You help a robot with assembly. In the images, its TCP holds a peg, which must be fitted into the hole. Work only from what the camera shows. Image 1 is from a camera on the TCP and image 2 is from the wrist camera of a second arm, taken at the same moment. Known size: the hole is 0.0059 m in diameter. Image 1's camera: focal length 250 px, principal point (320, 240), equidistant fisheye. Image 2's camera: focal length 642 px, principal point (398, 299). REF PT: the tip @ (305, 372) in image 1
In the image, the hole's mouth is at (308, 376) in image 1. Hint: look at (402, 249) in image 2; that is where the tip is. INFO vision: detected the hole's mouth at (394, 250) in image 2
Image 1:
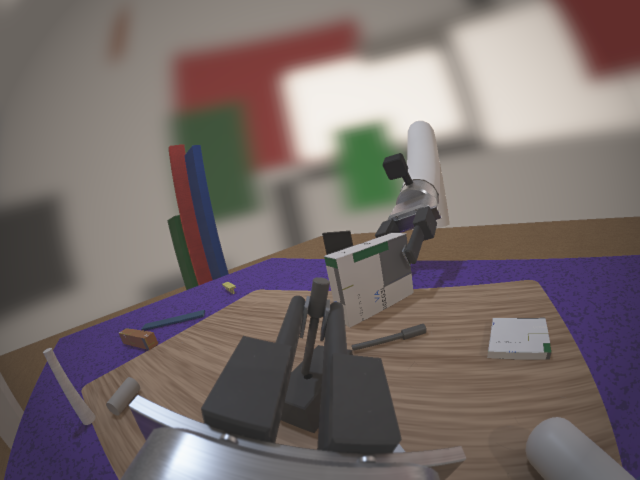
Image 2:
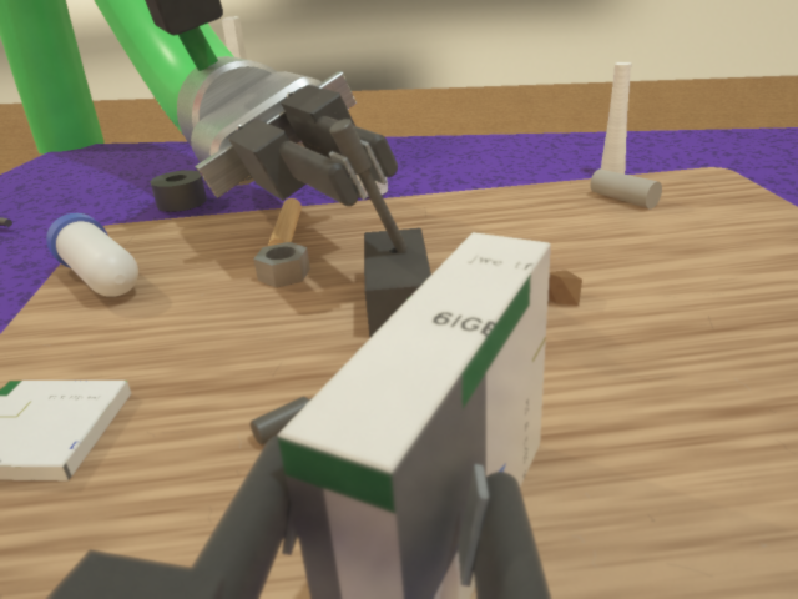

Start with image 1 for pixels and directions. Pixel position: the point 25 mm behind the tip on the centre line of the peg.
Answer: (310, 343)

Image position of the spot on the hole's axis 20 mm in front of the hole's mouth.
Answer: (300, 353)

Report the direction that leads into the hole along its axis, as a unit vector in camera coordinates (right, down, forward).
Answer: [0.21, 0.97, 0.16]

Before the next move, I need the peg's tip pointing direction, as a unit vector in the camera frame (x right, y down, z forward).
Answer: [-0.16, 0.97, 0.20]

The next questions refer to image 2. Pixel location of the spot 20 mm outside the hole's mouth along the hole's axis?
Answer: (391, 212)

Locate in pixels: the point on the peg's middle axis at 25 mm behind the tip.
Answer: (381, 208)

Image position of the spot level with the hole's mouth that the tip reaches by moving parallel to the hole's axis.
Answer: (402, 251)

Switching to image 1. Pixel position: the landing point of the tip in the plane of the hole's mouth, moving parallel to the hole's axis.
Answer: (305, 373)

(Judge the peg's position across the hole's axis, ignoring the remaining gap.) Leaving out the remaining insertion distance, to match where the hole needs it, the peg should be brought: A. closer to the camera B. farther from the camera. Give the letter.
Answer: A

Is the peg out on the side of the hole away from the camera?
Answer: Yes

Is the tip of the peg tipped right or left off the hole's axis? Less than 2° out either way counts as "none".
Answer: left

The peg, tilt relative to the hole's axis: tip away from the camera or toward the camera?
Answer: away
